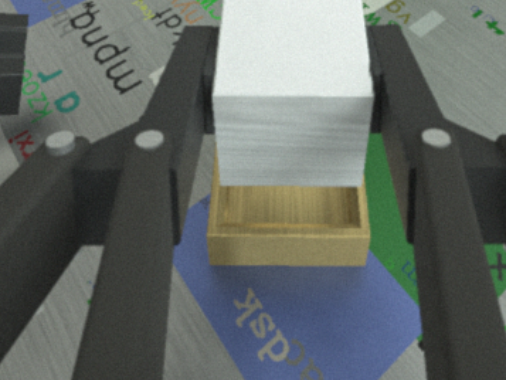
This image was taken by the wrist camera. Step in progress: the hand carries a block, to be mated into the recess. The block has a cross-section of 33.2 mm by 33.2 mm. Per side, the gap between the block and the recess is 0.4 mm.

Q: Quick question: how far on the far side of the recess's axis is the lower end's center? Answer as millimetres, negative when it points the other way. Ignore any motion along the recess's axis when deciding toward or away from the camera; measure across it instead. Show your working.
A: Lower end at [290, 124], recess at [288, 159]
Gap along the axis ≈ 23.3 mm
Pushed straight in, it lands at [289, 174]
Its miss has a component of 15.4 px closer to the camera
Scale that way ≈ 3.35 px/mm
Offset = 15.4 / 3.35 = 4.6 mm
Final answer: -4.6

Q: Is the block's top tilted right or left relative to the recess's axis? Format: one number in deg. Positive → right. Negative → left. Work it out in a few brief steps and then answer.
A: Lower end at [290, 124]
30 mm back along its center line: [292, 46]
If it were straight, that would be at [293, 47]
The difference has a component of 0.8 px left
At about 4.33 px/mm, that's 0.8 / 4.33 = 0.2 mm
Its top leans asin(0.2 / 30) = 0° that way
Final answer: 0

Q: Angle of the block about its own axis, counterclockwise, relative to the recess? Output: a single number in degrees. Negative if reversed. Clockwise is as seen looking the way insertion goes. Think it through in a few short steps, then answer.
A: Across its lower end, its midline runs from [227, 124] to [353, 125]
Matched to the recess, that would run from [227, 124] to [353, 125]
So it's rolled about 0°
Final answer: 0

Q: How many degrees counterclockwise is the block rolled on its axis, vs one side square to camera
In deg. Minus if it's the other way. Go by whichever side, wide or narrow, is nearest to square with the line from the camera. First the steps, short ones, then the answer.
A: Across its lower end, its midline runs from [227, 124] to [353, 125]
Square to the camera, that would run from [228, 123] to [353, 126]
So it's rolled about 1° counterclockwise
Final answer: 1

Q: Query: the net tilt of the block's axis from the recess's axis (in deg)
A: 1
